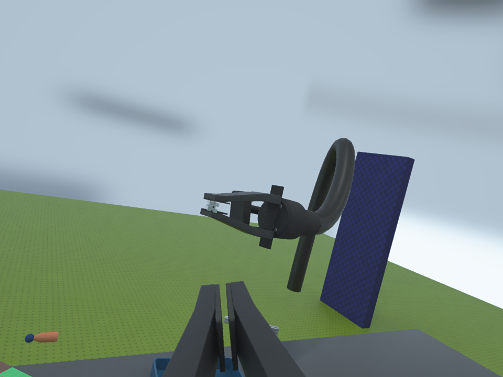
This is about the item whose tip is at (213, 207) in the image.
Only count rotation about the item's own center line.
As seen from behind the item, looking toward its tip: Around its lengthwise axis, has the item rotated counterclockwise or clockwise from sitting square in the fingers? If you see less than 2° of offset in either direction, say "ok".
Counterclockwise
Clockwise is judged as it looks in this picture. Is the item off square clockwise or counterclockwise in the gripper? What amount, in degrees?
Clockwise, 6°
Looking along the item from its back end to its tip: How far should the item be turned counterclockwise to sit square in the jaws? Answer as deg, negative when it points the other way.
-6
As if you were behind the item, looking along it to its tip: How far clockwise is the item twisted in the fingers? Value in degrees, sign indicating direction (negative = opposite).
-6
